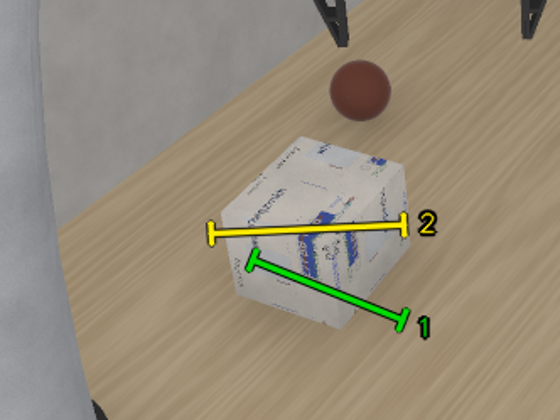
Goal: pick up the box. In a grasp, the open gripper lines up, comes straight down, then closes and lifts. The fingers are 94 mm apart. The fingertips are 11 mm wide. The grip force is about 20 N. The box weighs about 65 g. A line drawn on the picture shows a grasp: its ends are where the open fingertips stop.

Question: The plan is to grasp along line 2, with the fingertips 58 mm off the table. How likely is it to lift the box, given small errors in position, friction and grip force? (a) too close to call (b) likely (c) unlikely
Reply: c
